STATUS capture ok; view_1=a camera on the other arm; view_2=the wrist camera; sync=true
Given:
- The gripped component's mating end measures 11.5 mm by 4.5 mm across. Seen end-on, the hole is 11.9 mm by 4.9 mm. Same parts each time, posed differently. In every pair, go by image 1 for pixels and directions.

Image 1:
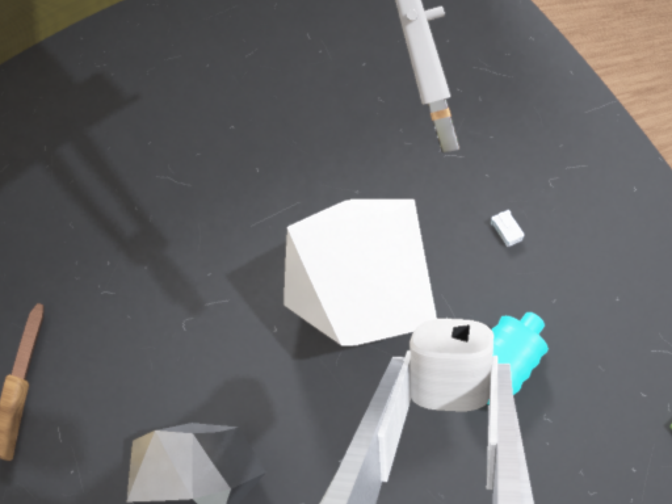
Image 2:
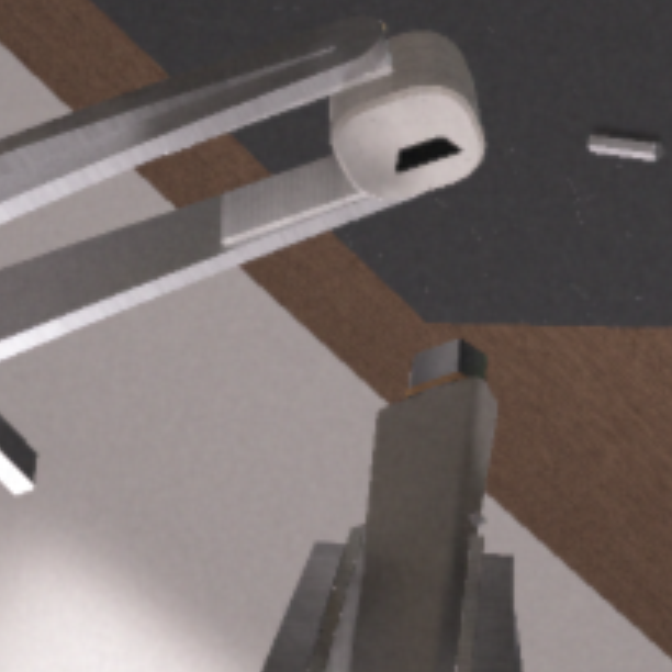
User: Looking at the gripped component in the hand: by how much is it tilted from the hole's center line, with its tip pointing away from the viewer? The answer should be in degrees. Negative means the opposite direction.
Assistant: 3.2
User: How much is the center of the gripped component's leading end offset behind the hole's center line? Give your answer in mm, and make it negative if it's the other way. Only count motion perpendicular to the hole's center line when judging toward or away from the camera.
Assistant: 0.2

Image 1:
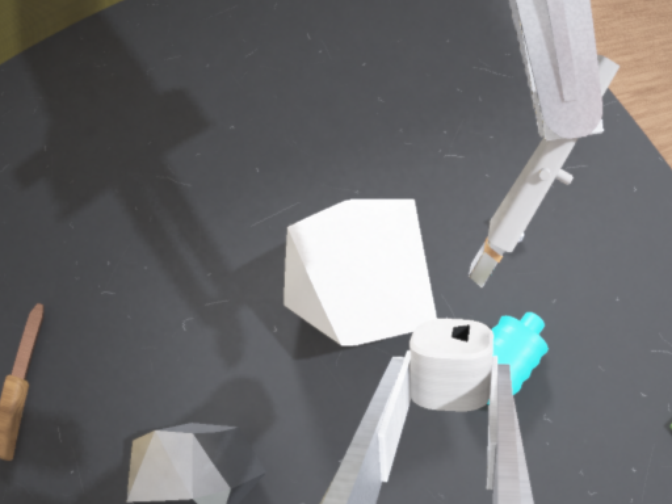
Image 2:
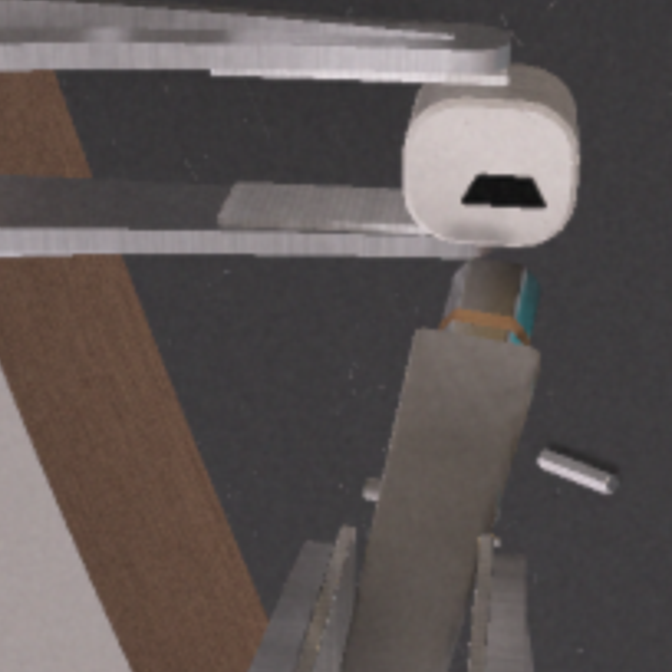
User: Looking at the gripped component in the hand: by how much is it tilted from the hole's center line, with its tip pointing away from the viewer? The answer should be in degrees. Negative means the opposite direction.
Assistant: 11.1
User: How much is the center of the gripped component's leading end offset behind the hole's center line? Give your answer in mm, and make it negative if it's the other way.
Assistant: -0.1

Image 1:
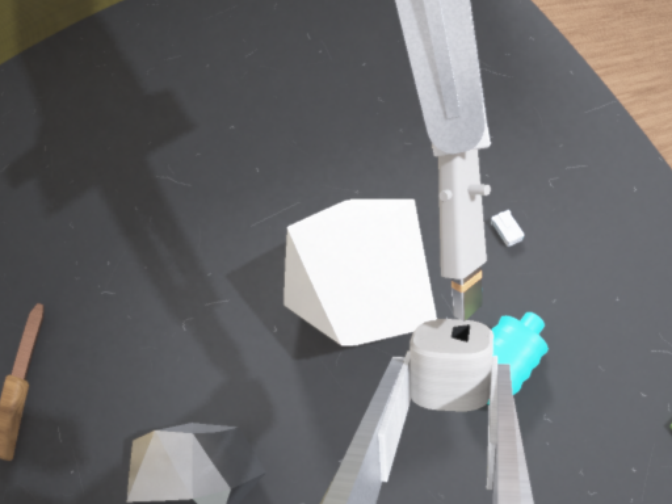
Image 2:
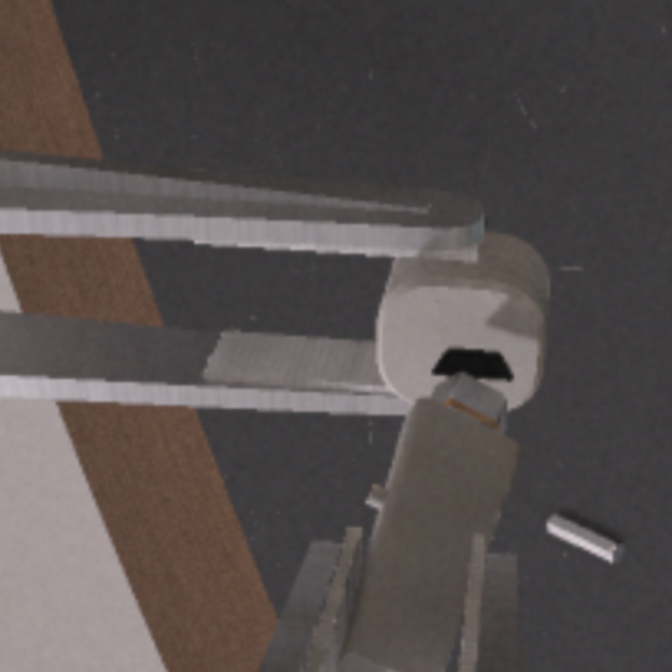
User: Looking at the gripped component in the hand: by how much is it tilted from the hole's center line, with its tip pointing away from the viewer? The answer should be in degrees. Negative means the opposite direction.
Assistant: 3.4
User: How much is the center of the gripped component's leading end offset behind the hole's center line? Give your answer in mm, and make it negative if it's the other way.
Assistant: 0.9

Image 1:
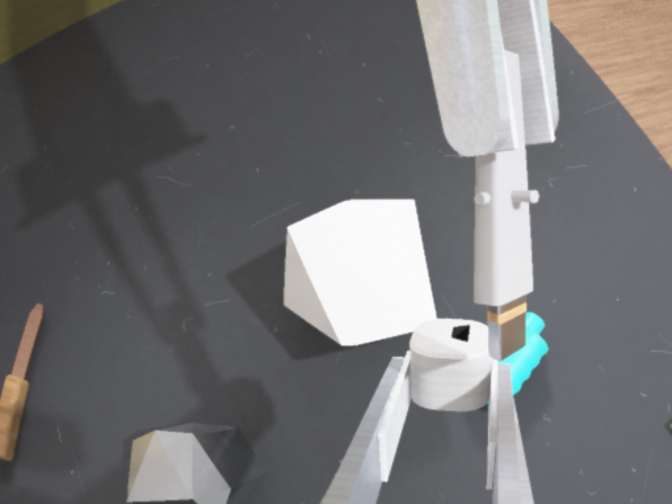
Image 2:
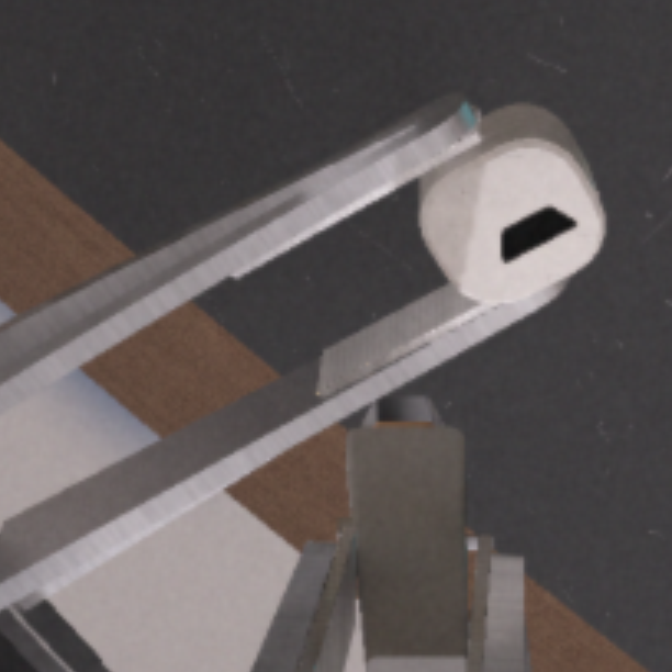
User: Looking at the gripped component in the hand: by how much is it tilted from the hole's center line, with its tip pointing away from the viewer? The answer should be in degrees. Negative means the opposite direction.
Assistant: -5.3
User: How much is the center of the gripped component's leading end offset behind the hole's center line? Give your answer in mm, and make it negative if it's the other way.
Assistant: -27.9

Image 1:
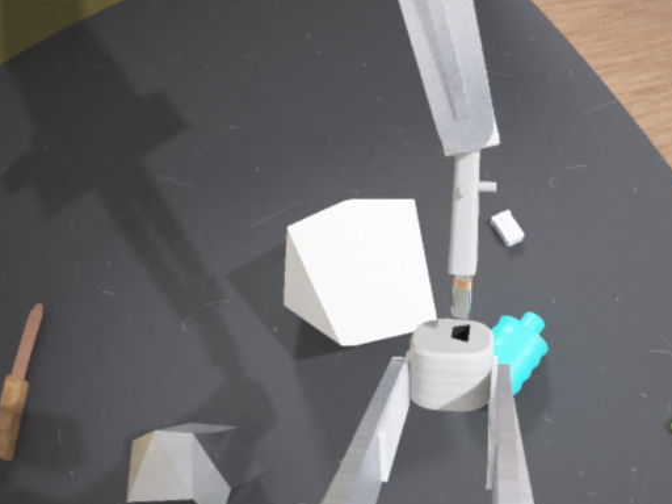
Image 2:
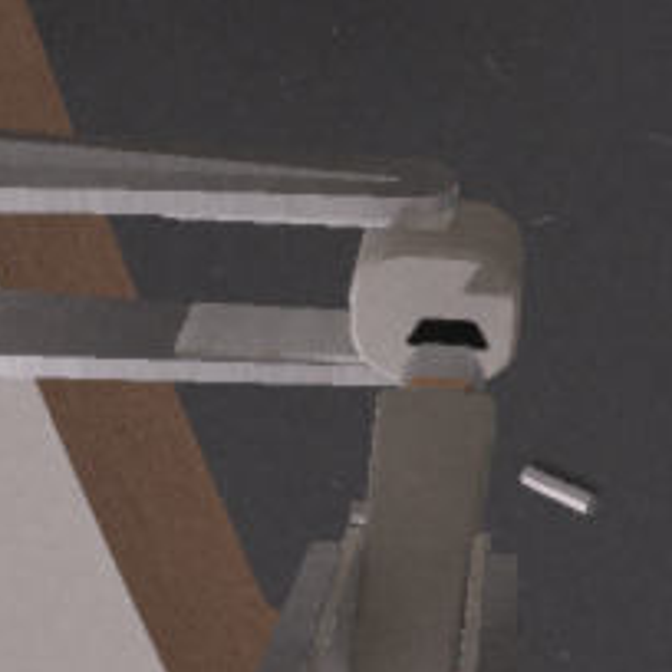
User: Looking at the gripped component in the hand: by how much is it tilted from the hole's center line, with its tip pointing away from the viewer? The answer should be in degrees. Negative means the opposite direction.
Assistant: 0.0
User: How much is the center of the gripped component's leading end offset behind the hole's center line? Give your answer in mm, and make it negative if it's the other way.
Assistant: 0.0

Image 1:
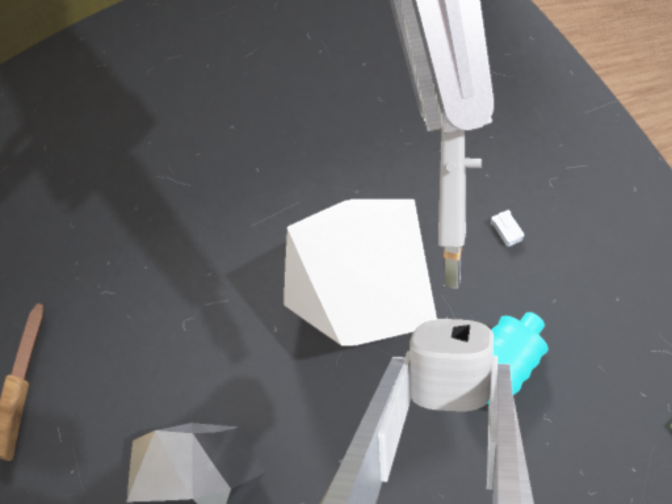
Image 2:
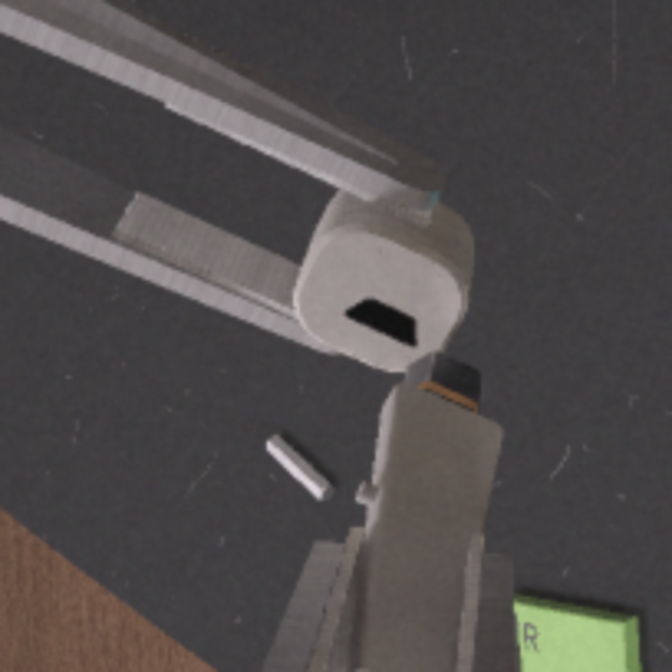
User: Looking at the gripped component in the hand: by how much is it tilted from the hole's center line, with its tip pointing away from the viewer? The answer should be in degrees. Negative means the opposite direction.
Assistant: 1.3
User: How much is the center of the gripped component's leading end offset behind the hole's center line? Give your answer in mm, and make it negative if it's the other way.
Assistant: 10.0
